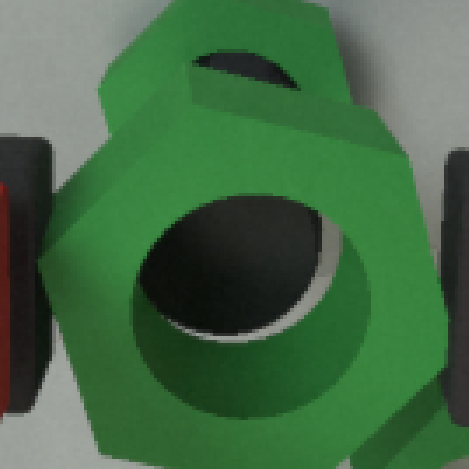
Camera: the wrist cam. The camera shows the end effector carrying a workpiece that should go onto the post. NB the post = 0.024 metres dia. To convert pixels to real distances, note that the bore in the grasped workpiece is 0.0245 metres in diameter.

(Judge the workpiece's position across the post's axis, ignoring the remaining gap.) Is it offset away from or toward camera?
Toward
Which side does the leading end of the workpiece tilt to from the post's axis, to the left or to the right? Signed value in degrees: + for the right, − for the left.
-5
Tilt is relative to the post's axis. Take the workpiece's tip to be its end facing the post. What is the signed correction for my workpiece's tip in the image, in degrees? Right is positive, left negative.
5°
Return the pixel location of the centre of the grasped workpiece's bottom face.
[236, 242]
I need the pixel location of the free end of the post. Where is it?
[223, 247]
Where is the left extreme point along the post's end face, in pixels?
[131, 241]
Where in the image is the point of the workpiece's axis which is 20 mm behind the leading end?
[251, 307]
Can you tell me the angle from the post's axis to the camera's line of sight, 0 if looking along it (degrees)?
19°
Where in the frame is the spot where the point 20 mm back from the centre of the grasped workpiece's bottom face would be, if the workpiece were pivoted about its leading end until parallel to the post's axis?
[233, 306]
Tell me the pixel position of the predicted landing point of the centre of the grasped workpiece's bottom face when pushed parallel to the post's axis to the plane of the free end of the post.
[237, 234]
